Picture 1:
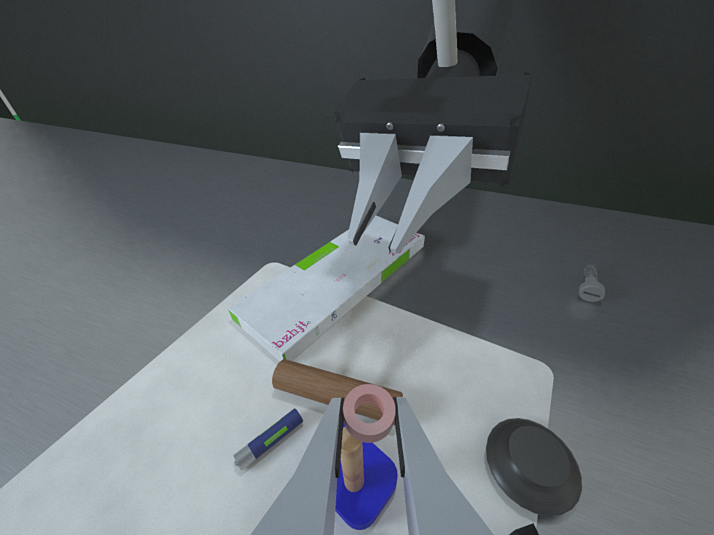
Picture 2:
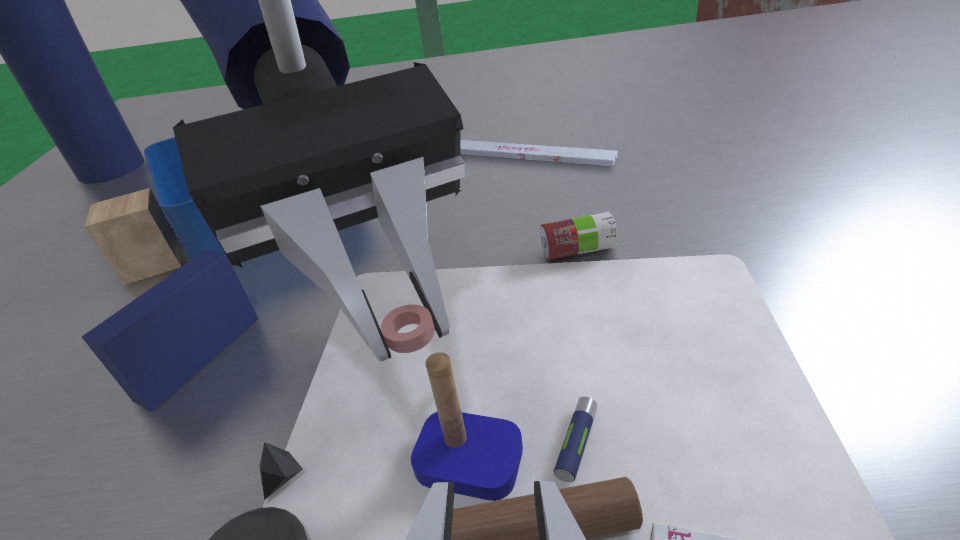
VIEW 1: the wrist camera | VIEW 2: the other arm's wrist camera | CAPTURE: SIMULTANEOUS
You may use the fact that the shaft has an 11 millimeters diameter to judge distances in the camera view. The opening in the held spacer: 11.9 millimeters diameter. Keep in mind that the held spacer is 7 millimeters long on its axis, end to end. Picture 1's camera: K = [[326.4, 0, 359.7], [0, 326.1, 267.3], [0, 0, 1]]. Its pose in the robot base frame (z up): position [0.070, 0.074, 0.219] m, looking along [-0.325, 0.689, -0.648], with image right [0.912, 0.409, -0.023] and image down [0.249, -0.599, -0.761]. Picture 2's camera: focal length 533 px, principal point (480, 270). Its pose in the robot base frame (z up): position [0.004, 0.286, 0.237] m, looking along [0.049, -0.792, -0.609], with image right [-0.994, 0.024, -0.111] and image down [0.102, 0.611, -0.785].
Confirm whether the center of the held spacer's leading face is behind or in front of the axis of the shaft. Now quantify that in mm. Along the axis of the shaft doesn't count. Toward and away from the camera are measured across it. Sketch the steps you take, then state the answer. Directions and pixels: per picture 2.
Picture 2: leading end at (410, 334), shaft at (437, 361)
Picture 1: leading end at (368, 416), shaft at (349, 438)
Let g be the gap along the axis, d the offset away from picture 2's camera, and s the offset to the right in picture 2
s ≈ -8.4 mm
In picture 2 it looks 13.2 mm out along the axis: 0.69 g + 0.72 d + 0.02 s = 13.2
In picture 1 it looks 6.7 mm out along the axis: 0.38 g - 0.88 d + 0.29 s = 6.7
Solving: g = 20.8 mm, d = -1.4 mm
Answer: 1.4 mm in front
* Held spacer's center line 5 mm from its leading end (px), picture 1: (369, 410)
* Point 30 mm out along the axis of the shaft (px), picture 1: (346, 405)
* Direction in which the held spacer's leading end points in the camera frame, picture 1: [-0.02, 0.76, 0.64]
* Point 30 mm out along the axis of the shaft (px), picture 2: (425, 310)
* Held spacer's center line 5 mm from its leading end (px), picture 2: (407, 325)
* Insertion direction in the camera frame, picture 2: [0.11, 0.79, 0.61]
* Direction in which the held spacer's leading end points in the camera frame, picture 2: [0.15, 0.77, 0.62]
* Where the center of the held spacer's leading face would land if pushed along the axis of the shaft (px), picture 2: (419, 369)
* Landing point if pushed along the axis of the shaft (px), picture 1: (368, 438)
